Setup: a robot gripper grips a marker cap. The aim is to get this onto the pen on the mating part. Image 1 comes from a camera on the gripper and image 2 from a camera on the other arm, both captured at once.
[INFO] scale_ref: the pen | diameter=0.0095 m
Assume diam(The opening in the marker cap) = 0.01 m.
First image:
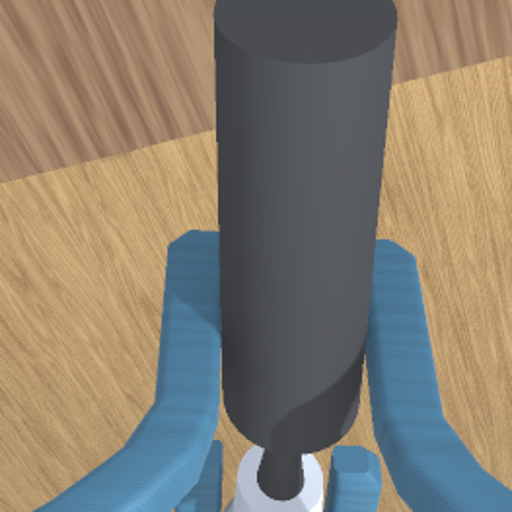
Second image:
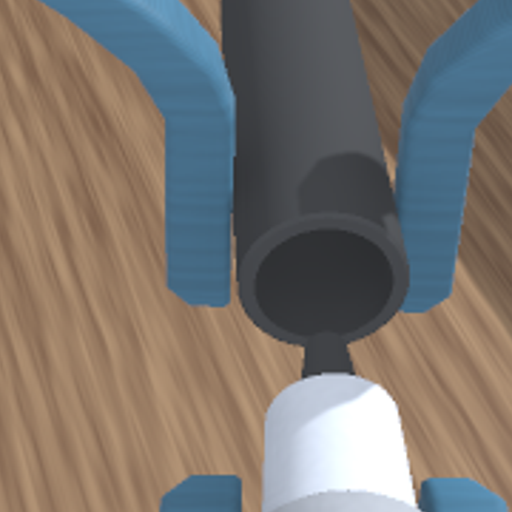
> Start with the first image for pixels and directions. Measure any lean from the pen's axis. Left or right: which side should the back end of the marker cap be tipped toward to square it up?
Right
